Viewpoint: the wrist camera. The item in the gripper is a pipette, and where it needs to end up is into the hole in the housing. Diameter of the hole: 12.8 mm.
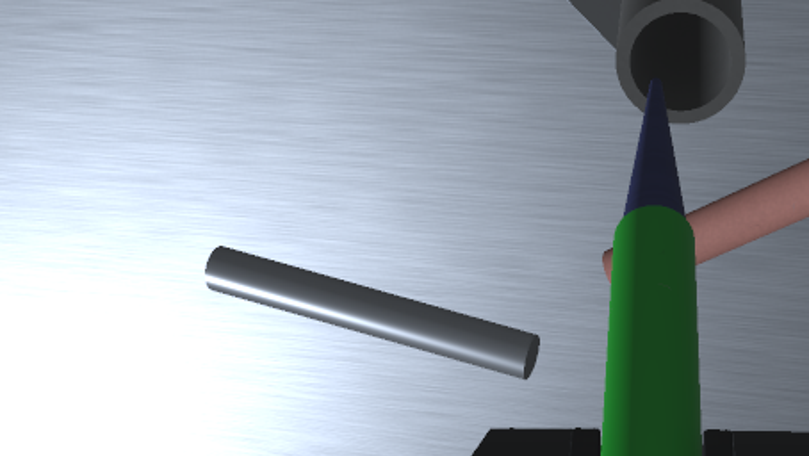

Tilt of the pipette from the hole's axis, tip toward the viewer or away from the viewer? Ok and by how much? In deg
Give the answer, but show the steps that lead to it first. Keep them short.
If it were straight, the pipette would be seen about 25° from end-on
It's seen about 25° from end-on
Its back end leans 25 - 25 = 0°
Answer: 0 degrees

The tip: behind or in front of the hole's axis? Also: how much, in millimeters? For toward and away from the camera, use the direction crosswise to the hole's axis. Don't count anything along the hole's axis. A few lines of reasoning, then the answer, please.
Tip at (656, 83), hole at (680, 63)
Gap along the axis ≈ 6.0 mm
Pushed straight in, it lands at (657, 62)
Its miss has a component of 0.2 px toward the viewer
Scale that way ≈ 7.73 px/mm
Offset = 0.2 / 7.73 = 0.0 mm
Answer: 0.0 mm

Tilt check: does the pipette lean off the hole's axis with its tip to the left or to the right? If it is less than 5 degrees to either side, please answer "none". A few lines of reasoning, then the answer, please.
Tip at (656, 83)
50 mm back along its center line: (653, 328)
If it were straight, that would be at (643, 328)
The difference has a component of 9.8 px to the right
At about 11.04 px/mm, that's 9.8 / 11.04 = 0.9 mm
Its back end leans asin(0.9 / 50) = 1° that way, so its tip points to the left
Answer: none

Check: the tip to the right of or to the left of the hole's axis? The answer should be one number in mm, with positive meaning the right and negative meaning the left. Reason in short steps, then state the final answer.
Tip at (656, 83), hole at (680, 63)
Gap along the axis ≈ 6.0 mm
Pushed straight in, it lands at (657, 62)
Its miss has a component of 23.4 px to the left
Scale that way ≈ 7.96 px/mm
Offset = 23.4 / 7.96 = 2.9 mm
Answer: -2.9
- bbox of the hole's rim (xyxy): [630, 12, 731, 110]
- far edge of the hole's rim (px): (678, 110)
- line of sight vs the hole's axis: 24 degrees
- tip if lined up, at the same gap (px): (680, 84)
